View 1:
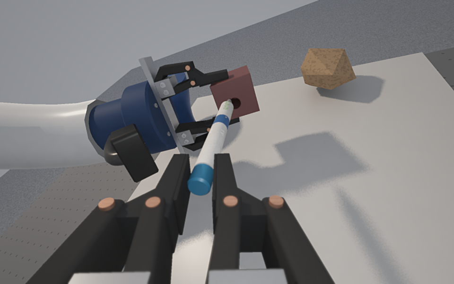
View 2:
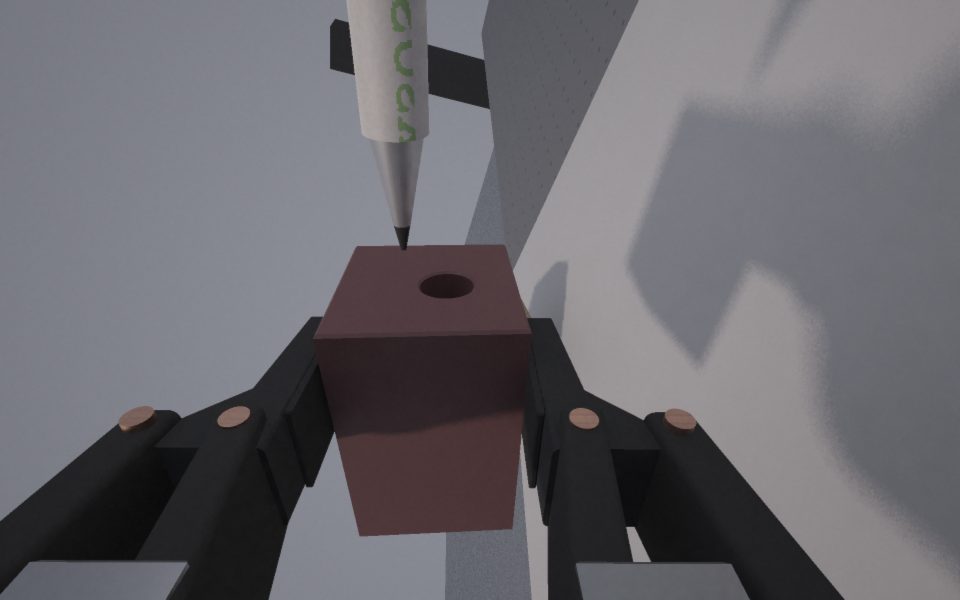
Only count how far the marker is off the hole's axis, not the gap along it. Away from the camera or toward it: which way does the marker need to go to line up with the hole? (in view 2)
away
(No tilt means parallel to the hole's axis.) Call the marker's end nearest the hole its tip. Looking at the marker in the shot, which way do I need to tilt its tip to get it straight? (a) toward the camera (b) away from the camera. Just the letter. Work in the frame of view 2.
a
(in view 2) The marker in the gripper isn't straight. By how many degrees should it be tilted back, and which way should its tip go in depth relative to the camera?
7°, tip toward the camera
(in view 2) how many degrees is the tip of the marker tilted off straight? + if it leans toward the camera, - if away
-7°
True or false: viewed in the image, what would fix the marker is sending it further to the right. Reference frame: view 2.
True
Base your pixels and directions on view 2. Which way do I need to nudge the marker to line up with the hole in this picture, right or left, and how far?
Right, 9 mm
